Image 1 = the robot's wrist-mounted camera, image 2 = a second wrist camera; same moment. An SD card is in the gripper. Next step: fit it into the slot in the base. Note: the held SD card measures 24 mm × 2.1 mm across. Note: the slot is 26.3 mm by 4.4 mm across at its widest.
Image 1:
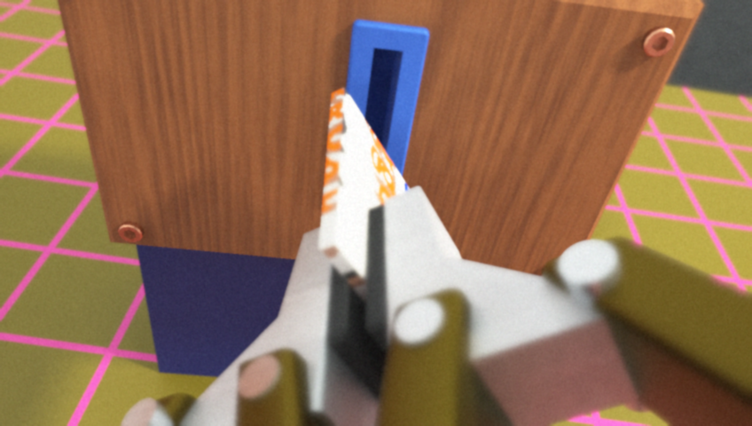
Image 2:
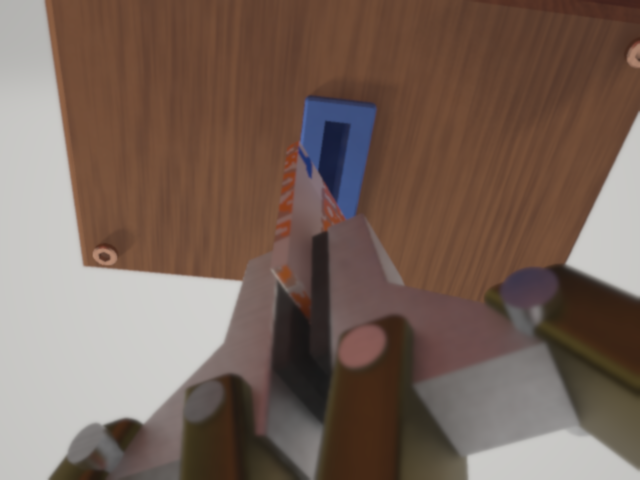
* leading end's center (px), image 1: (376, 148)
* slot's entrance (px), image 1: (377, 125)
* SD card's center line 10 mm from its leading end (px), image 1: (377, 189)
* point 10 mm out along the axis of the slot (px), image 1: (377, 160)
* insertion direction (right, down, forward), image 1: [0.00, -0.64, 0.77]
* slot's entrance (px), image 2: (327, 191)
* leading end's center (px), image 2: (329, 202)
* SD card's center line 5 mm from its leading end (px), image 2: (329, 218)
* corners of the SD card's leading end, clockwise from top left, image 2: (287, 145), (299, 140), (365, 252), (355, 257)
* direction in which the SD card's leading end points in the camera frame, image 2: [0.01, -0.56, 0.83]
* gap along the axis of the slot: 5 mm
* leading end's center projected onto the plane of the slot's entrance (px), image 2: (328, 186)
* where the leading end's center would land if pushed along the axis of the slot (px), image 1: (376, 131)
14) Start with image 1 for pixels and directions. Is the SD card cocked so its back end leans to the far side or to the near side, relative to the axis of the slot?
far side
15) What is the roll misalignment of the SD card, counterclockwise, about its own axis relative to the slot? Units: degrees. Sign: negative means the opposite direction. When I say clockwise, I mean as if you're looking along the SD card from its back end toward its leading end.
35.1
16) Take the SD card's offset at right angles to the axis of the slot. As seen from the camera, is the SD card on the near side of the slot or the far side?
far
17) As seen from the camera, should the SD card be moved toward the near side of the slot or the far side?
near
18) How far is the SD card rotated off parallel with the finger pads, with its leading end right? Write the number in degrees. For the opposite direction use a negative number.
1.2
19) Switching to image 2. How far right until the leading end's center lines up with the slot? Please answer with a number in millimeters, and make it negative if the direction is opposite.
0
